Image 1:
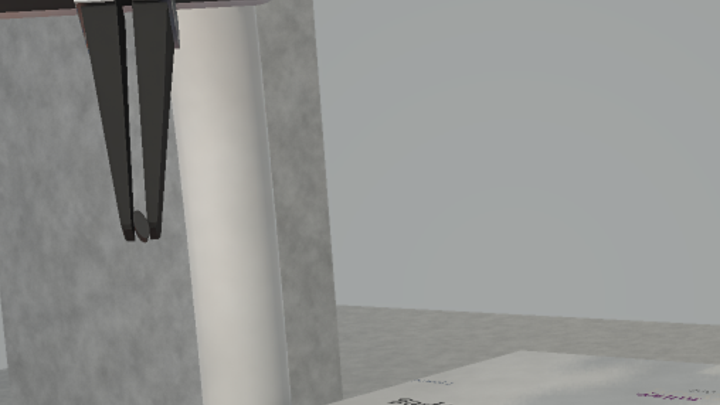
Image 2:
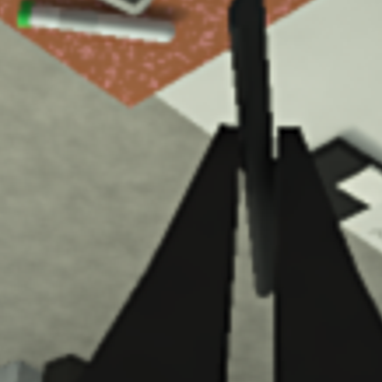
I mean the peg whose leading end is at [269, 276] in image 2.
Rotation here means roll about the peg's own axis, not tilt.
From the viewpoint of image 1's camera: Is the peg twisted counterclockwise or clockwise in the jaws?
Counterclockwise

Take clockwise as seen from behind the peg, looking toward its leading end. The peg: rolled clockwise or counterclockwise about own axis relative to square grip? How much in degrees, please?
15 degrees clockwise

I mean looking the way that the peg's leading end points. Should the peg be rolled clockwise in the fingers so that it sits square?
No

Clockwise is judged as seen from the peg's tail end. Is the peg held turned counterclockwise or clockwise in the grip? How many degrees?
15 degrees clockwise
